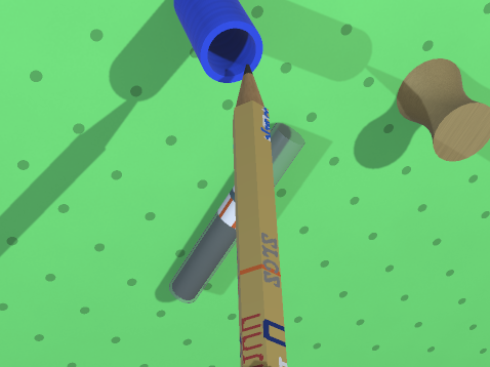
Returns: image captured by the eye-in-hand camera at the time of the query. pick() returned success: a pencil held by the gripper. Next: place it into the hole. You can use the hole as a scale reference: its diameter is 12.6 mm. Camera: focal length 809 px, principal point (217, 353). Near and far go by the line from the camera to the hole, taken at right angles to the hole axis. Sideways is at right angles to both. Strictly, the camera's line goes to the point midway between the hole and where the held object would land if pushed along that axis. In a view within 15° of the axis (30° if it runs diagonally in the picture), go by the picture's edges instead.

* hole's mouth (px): (231, 52)
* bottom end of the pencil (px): (247, 65)
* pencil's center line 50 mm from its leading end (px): (255, 207)
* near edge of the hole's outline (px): (220, 32)
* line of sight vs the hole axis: 31 degrees
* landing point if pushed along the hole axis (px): (245, 61)
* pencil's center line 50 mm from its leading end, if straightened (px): (312, 179)
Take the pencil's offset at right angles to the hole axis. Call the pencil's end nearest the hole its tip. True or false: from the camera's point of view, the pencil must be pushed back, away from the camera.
False
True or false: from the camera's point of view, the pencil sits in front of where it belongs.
False
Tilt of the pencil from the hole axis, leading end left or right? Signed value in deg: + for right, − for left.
+16
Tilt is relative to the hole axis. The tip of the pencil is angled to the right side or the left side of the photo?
It is angled to the right side.
